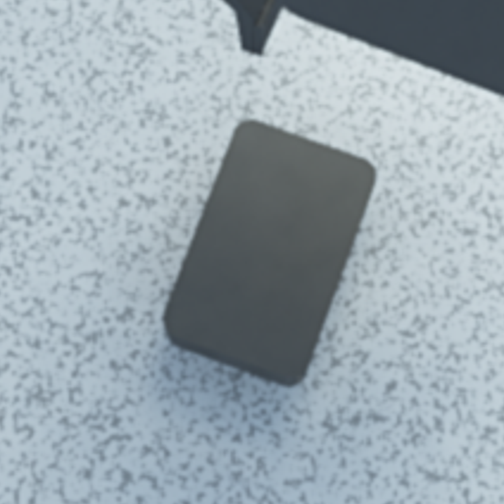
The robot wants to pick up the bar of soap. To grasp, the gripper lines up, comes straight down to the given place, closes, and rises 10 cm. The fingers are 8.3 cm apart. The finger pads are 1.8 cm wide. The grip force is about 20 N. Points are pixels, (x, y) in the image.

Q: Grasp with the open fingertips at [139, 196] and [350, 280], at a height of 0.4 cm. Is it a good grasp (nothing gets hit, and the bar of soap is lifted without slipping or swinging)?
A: Yes
